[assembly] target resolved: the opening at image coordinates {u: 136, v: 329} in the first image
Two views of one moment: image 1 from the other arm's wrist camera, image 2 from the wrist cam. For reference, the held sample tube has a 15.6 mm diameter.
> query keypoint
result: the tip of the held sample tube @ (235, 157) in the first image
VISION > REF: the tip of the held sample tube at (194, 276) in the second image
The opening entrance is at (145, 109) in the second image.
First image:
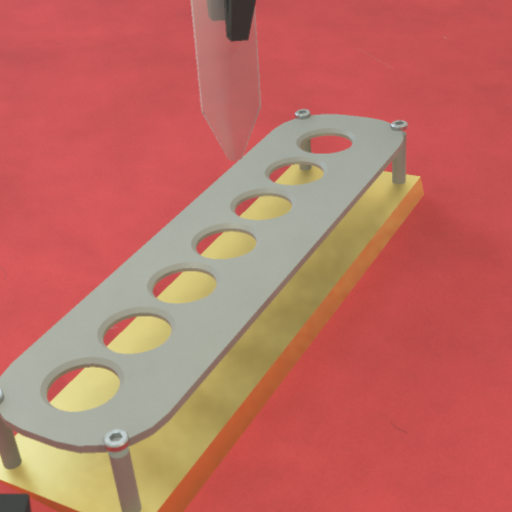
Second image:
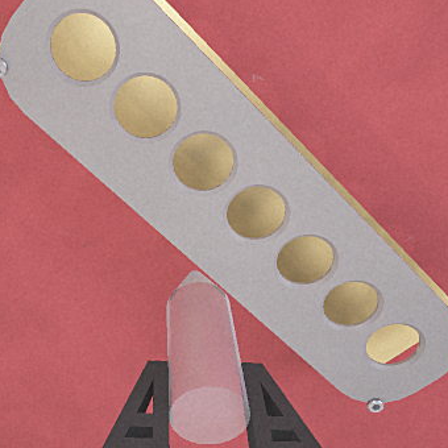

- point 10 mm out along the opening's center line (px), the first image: (130, 298)
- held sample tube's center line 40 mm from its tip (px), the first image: (223, 6)
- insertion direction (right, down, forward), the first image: [0.12, 0.83, 0.55]
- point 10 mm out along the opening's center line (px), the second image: (143, 118)
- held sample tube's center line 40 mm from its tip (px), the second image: (206, 384)
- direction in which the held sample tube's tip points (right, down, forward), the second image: [0.02, -0.49, 0.87]
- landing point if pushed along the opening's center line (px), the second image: (192, 217)
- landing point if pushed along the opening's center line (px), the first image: (246, 273)
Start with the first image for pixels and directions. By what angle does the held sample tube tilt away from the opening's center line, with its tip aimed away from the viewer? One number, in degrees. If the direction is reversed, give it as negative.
-2.4
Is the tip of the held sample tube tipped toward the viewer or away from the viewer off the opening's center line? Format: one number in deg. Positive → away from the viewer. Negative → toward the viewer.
-2.4
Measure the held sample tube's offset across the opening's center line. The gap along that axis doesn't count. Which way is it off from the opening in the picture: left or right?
Right
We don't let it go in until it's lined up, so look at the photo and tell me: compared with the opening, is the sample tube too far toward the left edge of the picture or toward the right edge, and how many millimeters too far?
Toward the right edge, 32.8 mm
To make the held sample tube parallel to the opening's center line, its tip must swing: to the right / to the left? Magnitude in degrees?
right, 1.4°
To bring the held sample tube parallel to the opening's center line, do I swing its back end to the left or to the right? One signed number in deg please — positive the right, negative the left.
-1.4
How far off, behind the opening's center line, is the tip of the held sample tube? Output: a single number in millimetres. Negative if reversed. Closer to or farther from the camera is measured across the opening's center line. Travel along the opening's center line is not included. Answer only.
20.1
